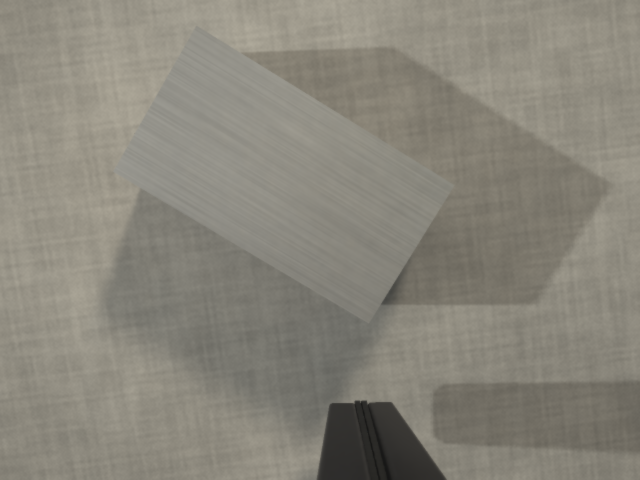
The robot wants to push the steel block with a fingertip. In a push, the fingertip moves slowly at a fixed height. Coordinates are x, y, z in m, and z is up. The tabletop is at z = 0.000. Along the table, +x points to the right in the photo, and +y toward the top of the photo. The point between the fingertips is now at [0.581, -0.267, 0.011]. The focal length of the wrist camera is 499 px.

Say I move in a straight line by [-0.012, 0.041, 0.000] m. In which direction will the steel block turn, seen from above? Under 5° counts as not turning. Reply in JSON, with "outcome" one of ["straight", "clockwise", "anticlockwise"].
{"outcome": "anticlockwise"}

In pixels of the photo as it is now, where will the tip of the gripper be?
[309, 252]

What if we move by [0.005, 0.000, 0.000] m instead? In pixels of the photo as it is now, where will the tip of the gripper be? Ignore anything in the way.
[382, 431]

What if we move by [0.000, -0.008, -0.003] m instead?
[359, 459]

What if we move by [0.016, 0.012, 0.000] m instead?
[430, 381]

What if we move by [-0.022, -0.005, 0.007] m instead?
[261, 472]
